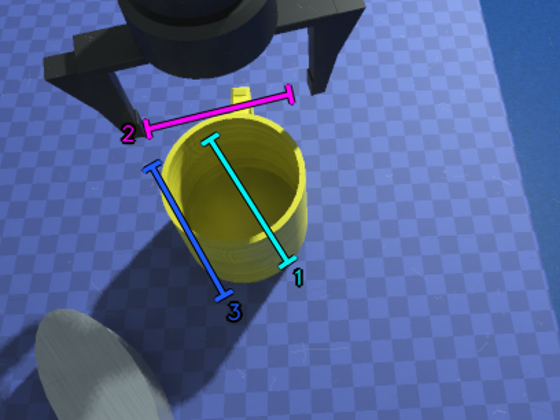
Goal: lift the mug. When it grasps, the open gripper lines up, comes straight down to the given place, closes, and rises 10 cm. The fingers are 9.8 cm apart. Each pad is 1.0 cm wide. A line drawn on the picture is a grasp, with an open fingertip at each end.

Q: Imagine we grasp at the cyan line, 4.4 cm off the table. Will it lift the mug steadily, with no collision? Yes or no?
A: Yes
